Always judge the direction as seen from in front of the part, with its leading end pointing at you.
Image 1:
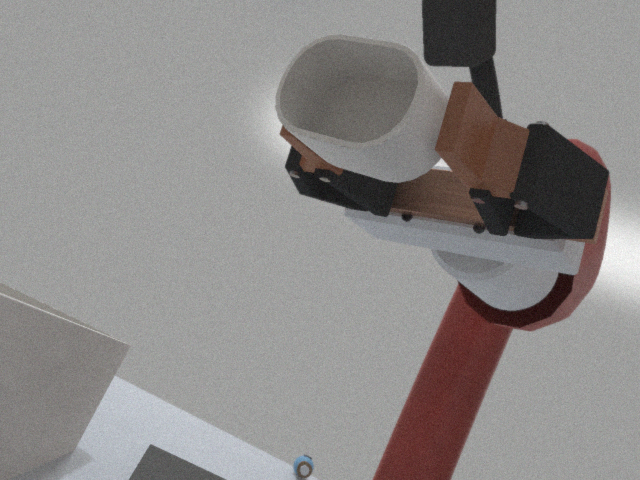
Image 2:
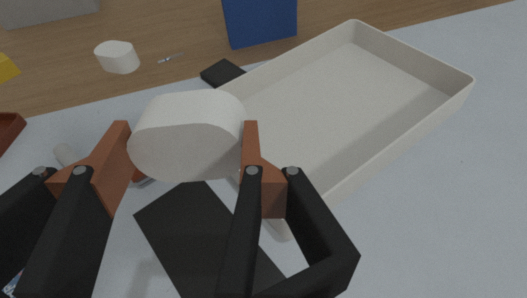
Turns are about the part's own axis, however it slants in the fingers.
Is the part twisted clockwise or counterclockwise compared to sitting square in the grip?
Clockwise
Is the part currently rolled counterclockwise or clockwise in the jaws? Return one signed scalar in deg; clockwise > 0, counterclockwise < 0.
9
